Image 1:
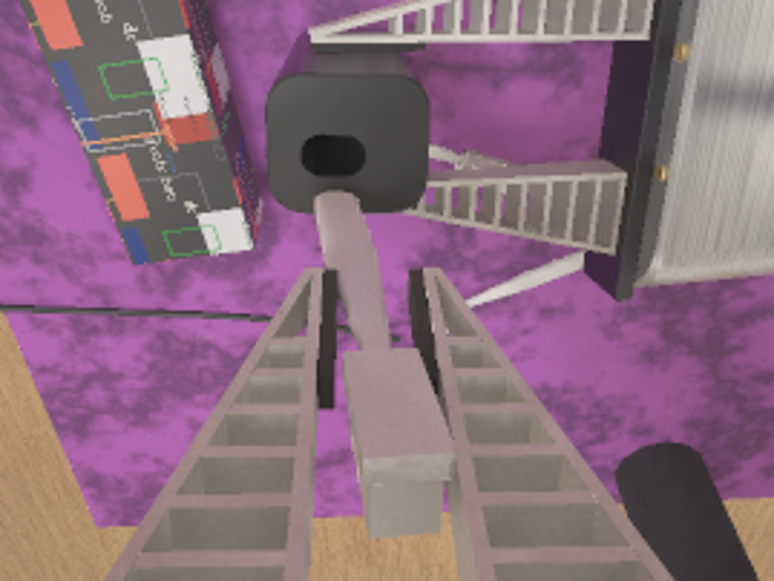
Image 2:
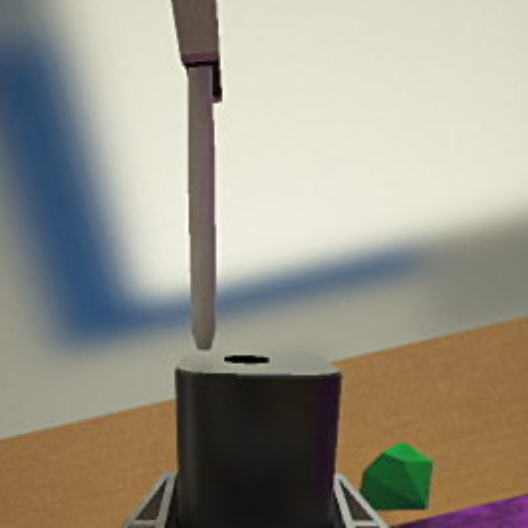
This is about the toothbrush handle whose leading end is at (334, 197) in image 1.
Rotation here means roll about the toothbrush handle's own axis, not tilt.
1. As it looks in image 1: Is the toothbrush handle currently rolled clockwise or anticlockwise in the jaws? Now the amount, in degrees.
0 deg
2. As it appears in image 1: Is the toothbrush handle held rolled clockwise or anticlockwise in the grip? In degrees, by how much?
0 deg
